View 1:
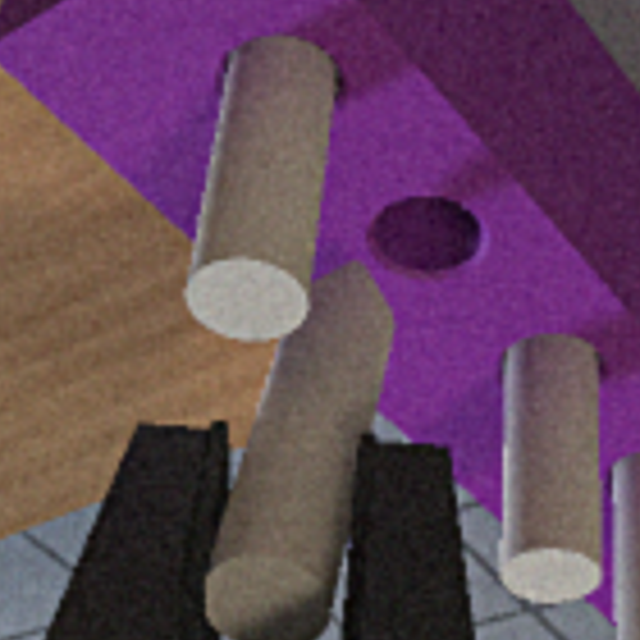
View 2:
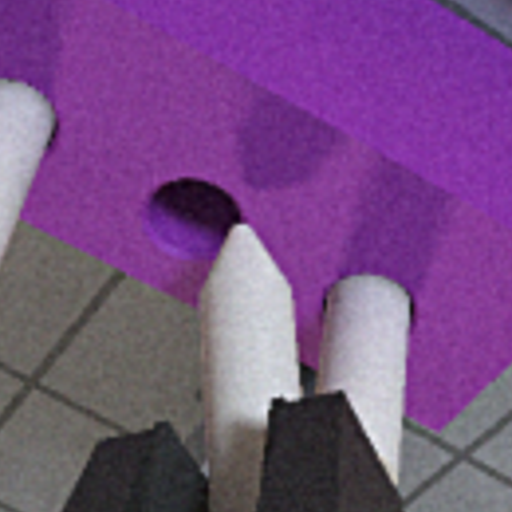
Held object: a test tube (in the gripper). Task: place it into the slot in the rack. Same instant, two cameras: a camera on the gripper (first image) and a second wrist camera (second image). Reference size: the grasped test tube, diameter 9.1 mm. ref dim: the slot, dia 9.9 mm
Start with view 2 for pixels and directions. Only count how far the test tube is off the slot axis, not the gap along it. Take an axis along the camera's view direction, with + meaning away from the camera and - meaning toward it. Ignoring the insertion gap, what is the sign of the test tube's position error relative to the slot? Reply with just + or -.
-
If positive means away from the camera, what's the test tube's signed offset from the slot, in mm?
-3.6 mm
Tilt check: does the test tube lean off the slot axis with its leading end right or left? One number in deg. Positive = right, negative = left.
-12
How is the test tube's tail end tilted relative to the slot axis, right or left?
Right
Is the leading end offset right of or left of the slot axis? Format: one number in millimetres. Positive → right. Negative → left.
5.1
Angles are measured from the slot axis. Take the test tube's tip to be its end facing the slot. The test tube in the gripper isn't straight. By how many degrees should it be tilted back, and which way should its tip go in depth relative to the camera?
11°, tip away from the camera
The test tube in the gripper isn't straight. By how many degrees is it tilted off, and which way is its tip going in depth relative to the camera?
11°, tip toward the camera
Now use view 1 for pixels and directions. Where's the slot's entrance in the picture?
[427, 239]
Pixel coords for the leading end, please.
[355, 272]
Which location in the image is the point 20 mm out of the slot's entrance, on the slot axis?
[416, 414]
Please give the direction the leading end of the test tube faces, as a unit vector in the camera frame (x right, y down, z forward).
[0.11, -0.59, 0.80]
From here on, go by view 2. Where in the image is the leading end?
[241, 231]
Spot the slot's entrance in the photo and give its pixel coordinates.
[193, 220]
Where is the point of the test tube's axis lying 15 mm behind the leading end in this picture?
[249, 355]
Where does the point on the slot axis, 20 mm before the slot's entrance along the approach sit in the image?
[160, 351]
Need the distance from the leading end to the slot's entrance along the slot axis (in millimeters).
4.4
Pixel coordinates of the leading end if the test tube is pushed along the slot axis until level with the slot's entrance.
[246, 204]
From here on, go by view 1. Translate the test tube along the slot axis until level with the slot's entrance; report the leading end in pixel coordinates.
[358, 236]
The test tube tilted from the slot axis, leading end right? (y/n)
Yes
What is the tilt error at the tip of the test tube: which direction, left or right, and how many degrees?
Right, 5°
